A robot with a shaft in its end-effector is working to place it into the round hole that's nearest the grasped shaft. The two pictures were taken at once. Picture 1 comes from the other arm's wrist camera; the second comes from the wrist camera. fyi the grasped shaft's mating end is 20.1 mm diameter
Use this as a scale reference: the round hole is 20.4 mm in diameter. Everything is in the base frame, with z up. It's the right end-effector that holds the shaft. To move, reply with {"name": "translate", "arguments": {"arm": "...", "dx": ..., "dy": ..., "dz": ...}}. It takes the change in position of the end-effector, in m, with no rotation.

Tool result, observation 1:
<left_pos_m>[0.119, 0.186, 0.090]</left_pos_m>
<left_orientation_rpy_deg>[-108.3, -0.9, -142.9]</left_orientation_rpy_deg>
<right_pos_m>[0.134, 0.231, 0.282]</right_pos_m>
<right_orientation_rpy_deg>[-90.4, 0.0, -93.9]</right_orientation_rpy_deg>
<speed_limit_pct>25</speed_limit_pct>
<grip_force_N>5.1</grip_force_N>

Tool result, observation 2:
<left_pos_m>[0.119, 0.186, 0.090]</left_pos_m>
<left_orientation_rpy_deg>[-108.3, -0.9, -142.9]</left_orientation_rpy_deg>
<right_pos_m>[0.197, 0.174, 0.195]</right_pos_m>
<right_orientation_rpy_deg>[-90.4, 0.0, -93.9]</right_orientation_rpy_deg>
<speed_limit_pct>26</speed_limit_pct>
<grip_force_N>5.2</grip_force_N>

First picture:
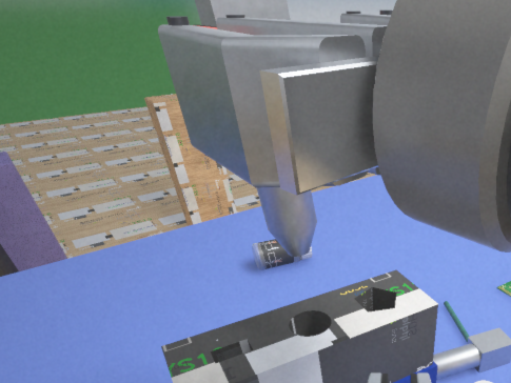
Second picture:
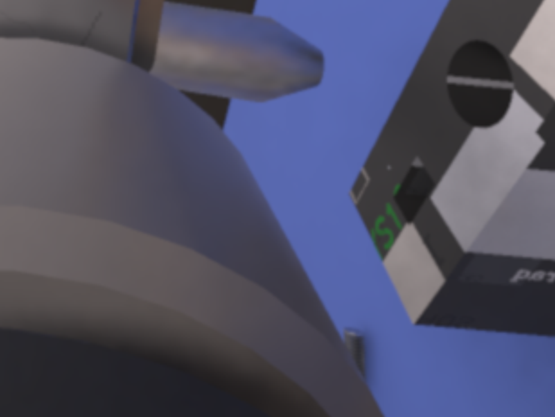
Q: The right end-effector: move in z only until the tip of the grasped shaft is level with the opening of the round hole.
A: {"name": "translate", "arguments": {"arm": "right", "dx": 0.000, "dy": 0.000, "dz": -0.038}}
